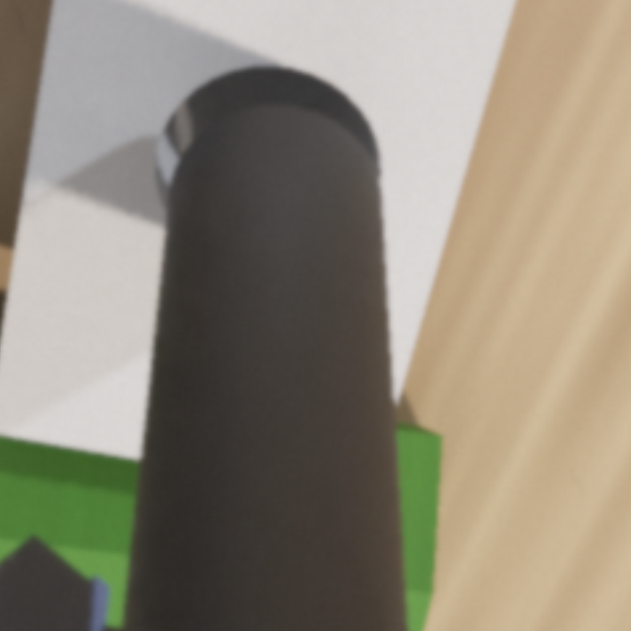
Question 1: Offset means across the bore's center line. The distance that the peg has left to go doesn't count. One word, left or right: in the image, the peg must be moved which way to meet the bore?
left
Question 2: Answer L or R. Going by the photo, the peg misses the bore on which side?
R
